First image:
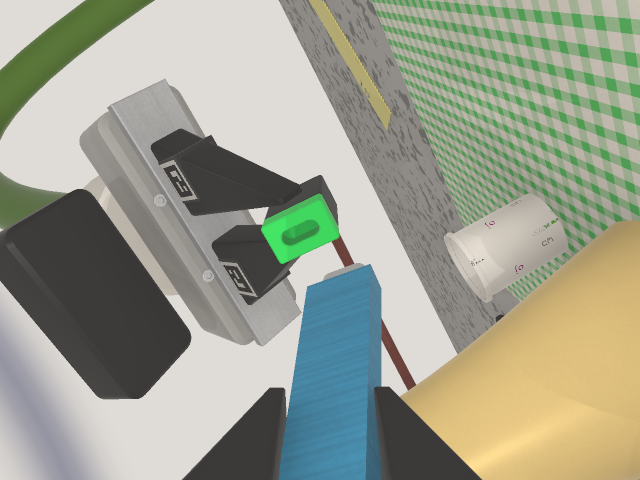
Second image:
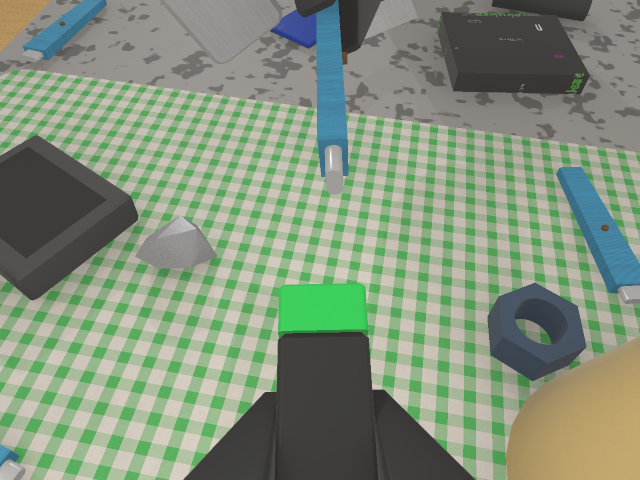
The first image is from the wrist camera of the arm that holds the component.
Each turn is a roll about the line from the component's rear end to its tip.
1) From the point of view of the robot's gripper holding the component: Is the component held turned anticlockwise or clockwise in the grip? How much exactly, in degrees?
23° anticlockwise
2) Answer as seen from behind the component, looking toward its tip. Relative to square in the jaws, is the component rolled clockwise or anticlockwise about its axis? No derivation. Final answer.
anticlockwise
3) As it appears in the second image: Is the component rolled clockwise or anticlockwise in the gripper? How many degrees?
23° clockwise
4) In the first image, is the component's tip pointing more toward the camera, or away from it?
away
